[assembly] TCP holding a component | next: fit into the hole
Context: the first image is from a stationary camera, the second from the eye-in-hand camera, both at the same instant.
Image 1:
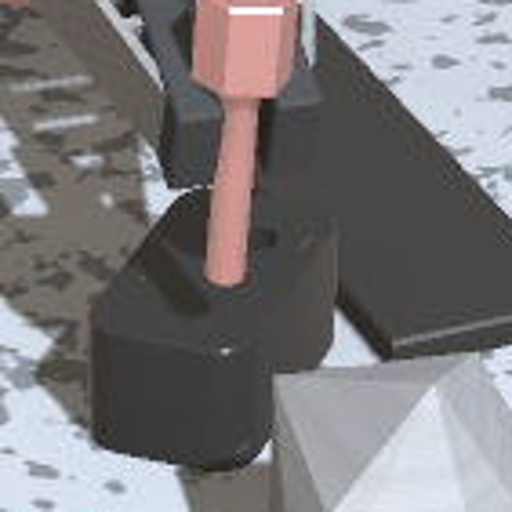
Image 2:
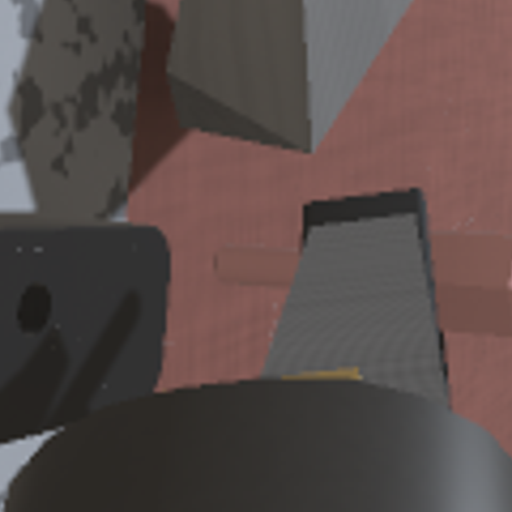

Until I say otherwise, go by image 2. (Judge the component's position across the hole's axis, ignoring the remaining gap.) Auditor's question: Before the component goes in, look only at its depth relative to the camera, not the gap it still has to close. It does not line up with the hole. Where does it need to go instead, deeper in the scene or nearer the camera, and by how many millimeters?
Nearer the camera, 25.9 mm
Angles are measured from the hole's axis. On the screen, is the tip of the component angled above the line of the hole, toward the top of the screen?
No
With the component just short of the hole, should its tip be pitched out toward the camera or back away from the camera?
Out toward the camera
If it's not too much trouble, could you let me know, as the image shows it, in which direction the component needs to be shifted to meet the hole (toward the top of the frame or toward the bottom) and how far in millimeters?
Toward the bottom of the frame, 8.6 mm
